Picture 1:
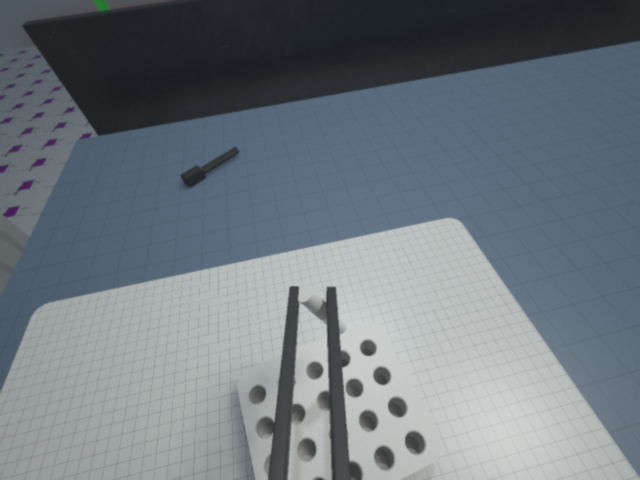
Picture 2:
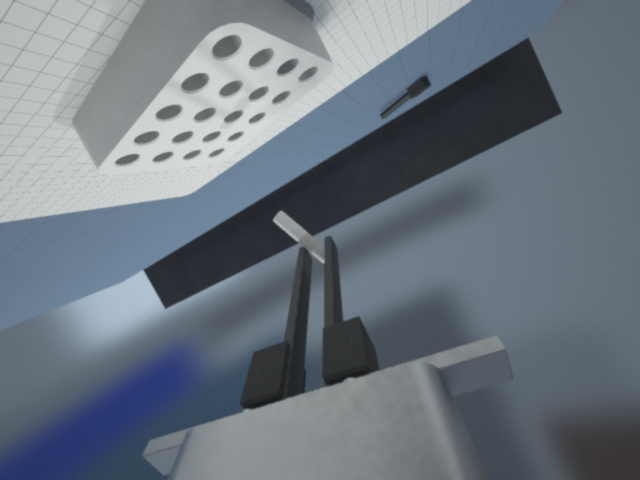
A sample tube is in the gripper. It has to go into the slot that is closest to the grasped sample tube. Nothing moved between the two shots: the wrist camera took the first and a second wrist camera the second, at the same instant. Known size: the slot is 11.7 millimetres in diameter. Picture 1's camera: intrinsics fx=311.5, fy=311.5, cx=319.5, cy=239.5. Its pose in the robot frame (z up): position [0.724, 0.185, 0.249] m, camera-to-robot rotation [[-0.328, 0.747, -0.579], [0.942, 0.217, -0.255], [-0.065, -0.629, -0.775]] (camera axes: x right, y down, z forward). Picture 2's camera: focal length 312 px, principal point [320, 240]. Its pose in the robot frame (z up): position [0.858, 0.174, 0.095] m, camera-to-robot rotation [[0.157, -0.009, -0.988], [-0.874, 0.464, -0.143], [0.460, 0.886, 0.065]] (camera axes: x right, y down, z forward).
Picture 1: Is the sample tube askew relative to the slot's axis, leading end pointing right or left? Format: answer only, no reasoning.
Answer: right

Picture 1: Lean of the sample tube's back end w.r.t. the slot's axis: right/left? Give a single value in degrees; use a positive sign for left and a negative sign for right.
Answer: 22.8

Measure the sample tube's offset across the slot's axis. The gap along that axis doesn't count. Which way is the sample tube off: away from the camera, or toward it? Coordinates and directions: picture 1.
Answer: toward

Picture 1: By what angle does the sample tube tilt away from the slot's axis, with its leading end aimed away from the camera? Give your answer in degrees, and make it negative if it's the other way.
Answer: -0.1

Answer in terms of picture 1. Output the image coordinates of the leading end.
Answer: [340, 327]

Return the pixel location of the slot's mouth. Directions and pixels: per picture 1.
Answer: [341, 358]

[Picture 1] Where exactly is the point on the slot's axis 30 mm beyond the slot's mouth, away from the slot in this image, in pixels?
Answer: [341, 342]

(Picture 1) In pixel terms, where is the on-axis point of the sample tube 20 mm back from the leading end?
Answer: [325, 313]

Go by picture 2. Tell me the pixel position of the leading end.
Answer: [277, 215]

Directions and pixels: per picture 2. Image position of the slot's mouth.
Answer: [236, 136]

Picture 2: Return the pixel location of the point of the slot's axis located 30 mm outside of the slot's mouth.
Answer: [258, 179]

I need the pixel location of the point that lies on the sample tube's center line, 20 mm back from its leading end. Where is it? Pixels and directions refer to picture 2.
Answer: [301, 235]

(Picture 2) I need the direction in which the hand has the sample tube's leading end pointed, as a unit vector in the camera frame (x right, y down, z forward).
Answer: [-0.76, -0.64, 0.01]

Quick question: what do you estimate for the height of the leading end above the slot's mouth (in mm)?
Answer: 56.2

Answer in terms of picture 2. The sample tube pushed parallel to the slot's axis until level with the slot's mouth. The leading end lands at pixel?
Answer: [235, 136]

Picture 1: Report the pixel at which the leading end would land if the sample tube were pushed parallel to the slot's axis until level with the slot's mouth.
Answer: [341, 360]

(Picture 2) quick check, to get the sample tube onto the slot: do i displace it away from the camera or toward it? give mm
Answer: away from the camera, 1.2 mm

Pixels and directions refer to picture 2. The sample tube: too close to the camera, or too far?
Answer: Too close
